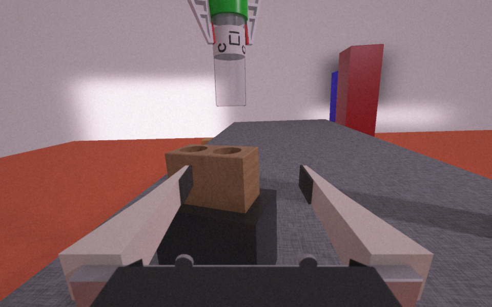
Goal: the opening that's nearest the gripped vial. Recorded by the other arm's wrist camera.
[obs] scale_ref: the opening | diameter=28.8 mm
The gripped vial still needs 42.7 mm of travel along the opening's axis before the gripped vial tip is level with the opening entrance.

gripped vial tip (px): x=231, y=106
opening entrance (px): x=227, y=150
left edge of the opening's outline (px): x=212, y=151
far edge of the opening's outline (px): x=227, y=147
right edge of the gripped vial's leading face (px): x=244, y=106
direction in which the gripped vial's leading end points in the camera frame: [0.02, 0.98, 0.21]
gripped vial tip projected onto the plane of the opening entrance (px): x=233, y=151
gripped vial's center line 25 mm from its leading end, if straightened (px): x=229, y=77
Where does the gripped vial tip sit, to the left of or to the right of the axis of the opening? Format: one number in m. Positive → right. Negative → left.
0.0064
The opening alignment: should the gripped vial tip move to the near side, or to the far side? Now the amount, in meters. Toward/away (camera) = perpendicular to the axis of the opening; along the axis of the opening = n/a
Hard to tell from this view: somewhere between 0.0100 m to the near side and 0.0080 m to the far side. I'd look again from closer, or from another side.
